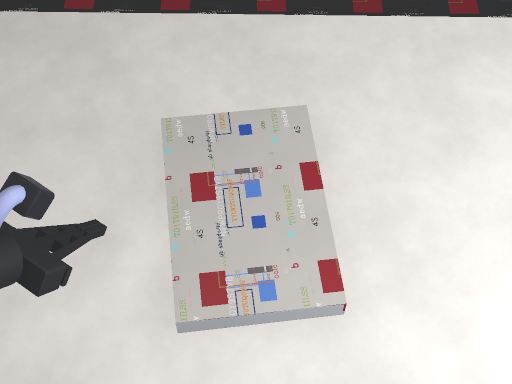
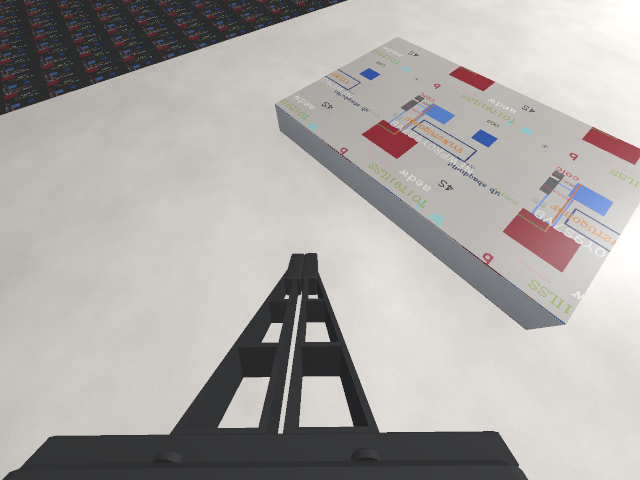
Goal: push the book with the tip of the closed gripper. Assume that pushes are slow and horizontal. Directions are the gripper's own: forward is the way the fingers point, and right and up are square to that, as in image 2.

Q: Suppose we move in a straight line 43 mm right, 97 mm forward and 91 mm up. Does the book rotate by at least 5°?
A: Yes
